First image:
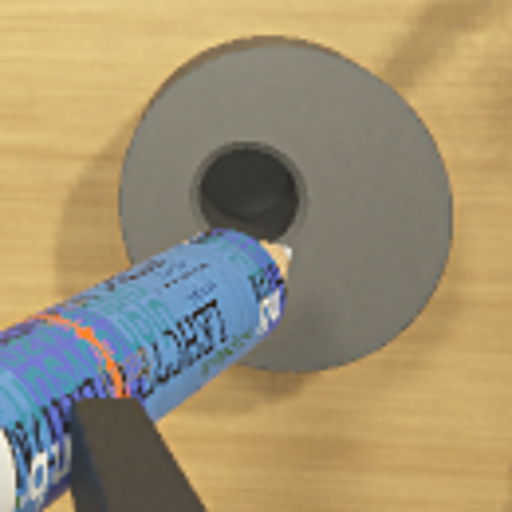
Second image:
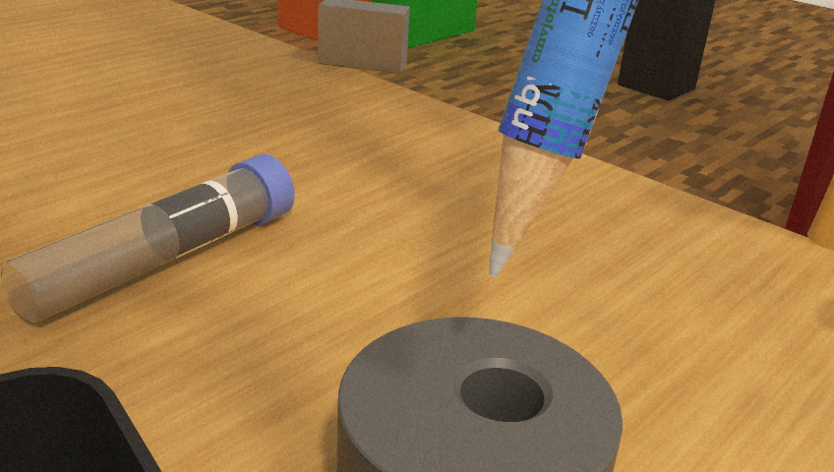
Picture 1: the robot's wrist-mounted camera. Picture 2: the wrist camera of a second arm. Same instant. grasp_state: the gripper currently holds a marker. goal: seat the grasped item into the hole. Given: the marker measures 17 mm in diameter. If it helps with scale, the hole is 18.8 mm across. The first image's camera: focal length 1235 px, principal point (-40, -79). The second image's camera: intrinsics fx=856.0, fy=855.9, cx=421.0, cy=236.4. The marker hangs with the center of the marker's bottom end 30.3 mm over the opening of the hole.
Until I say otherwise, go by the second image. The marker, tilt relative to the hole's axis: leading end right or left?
left
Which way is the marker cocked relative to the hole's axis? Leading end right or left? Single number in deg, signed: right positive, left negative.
-12
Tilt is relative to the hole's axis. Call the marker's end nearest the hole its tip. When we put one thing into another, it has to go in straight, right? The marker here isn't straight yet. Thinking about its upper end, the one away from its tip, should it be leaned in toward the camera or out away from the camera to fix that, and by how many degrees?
In toward the camera, 17 degrees.
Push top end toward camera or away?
toward
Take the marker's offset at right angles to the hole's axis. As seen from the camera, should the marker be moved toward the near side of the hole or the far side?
far
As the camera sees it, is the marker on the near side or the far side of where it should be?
the near side
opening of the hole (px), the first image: (248, 199)
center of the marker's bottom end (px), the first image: (286, 251)
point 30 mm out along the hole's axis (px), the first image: (254, 232)
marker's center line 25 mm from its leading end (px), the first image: (235, 283)
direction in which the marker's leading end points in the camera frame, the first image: [0.53, 0.04, 0.85]
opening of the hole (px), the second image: (503, 388)
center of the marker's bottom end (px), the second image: (492, 275)
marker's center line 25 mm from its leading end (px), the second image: (533, 159)
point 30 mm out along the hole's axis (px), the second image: (519, 273)
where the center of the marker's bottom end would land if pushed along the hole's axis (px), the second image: (478, 392)
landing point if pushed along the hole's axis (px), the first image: (276, 215)
